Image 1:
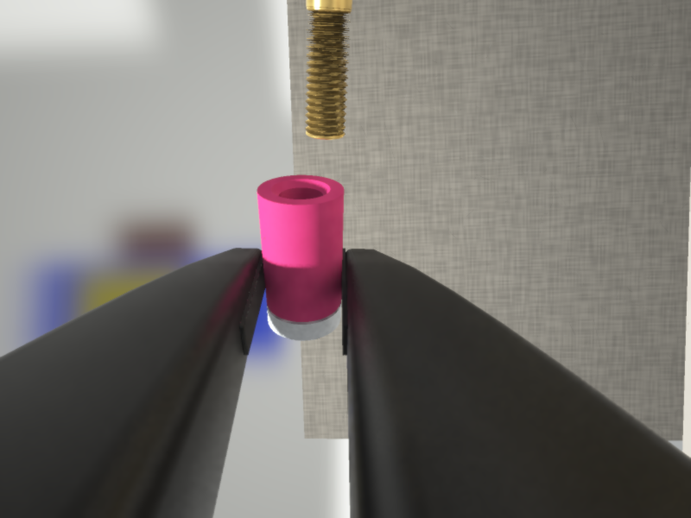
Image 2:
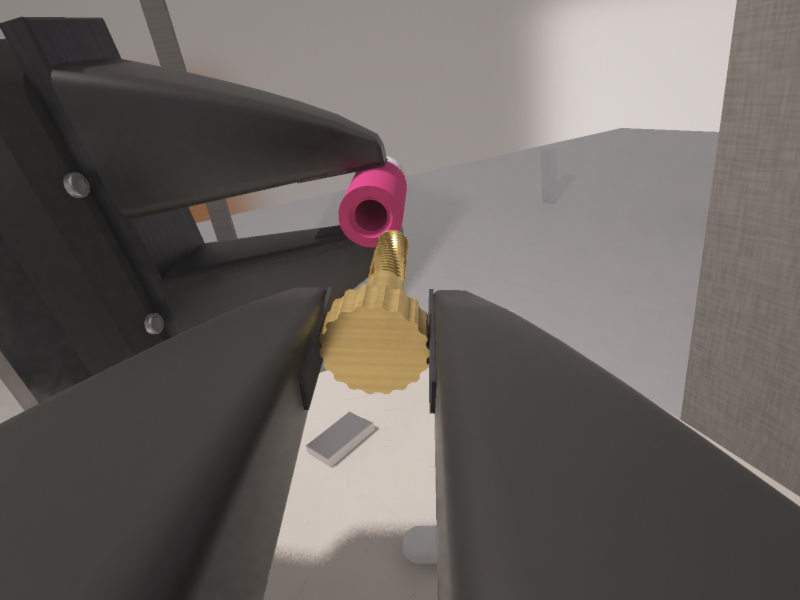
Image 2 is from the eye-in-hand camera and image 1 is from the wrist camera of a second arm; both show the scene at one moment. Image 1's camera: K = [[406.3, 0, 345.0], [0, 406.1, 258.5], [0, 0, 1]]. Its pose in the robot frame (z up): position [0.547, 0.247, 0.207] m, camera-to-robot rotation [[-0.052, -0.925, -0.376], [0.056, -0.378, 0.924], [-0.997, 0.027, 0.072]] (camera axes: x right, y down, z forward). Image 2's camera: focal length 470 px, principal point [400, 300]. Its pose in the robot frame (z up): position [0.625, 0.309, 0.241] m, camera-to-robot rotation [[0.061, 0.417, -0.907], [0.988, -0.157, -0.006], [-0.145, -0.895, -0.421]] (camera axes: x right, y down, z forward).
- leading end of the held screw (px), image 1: [325, 134]
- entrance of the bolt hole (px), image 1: [300, 188]
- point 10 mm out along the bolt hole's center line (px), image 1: [298, 117]
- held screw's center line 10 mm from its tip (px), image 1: [327, 59]
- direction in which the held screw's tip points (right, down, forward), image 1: [-0.06, 0.86, 0.51]
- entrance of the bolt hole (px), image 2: [370, 217]
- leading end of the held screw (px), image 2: [392, 243]
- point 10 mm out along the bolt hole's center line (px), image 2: [364, 237]
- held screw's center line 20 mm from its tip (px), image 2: [382, 302]
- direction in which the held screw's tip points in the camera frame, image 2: [0.06, -0.54, 0.84]
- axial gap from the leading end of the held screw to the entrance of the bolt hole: 6.9 mm
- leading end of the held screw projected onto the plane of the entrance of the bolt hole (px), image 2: [395, 229]
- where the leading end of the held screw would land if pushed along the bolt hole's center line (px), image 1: [325, 179]
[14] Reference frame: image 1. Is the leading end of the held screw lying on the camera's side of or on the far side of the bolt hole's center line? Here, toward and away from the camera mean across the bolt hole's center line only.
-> far side
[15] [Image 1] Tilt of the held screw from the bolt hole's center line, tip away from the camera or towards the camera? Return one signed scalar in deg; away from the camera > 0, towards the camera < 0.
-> 1
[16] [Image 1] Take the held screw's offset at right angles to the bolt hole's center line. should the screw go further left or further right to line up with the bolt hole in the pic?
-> further left
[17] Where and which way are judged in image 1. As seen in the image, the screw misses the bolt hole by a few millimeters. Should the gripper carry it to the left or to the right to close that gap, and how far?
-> To the left, 3.7 mm
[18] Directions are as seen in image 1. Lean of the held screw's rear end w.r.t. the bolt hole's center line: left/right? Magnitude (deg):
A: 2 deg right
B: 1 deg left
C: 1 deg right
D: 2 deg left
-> A
